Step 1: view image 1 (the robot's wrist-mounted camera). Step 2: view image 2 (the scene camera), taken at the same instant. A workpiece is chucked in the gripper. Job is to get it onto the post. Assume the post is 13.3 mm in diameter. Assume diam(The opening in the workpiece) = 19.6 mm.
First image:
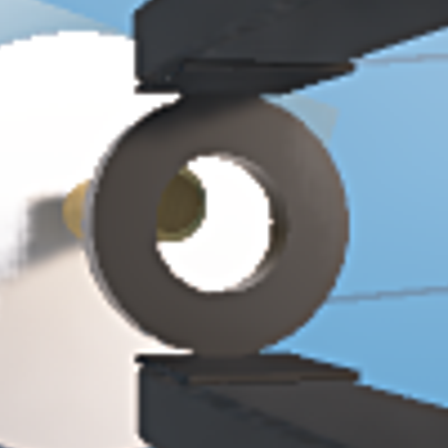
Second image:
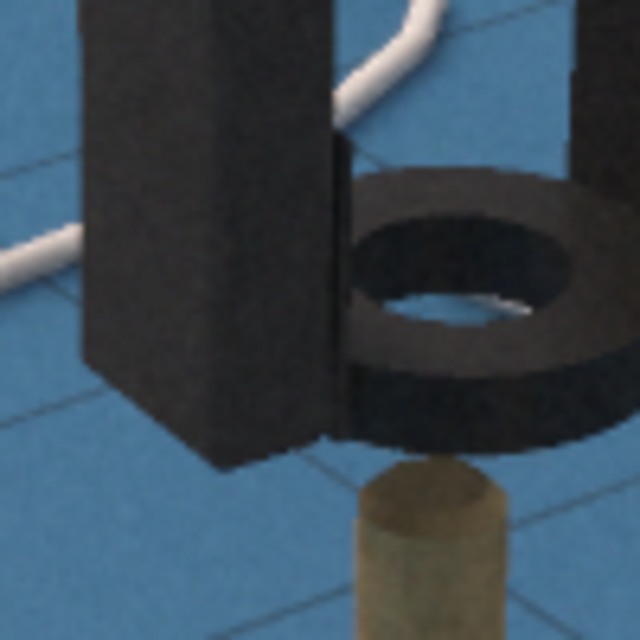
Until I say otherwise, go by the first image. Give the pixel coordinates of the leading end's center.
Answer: [206, 224]
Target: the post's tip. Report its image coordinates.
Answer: [171, 202]
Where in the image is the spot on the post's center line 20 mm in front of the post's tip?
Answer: [208, 198]
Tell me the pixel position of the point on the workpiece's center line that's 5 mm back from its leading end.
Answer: [216, 223]
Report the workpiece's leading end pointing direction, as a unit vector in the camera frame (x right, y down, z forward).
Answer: [-0.15, 0.02, 0.99]
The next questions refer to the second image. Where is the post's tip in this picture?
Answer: [434, 482]
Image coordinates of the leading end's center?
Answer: [457, 348]
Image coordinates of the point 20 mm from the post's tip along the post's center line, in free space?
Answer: [440, 278]
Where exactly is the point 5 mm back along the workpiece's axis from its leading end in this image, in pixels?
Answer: [458, 296]
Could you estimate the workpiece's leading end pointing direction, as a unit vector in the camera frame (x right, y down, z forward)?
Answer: [-0.01, 0.83, 0.56]
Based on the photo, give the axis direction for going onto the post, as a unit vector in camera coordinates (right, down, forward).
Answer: [-0.02, 0.83, 0.55]
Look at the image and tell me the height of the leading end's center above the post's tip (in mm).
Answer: 11.2 mm
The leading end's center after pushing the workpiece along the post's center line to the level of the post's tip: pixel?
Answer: [453, 461]
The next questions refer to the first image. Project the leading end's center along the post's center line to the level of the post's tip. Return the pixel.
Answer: [185, 225]
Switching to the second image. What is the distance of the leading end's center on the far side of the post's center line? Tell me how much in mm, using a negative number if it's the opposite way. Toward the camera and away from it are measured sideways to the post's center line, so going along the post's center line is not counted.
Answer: +3.9
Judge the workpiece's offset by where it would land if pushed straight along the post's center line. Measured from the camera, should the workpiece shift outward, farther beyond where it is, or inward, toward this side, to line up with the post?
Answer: Inward
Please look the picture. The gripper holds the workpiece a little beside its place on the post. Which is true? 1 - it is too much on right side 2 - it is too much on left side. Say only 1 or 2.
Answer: 1
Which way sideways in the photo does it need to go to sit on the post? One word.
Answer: left
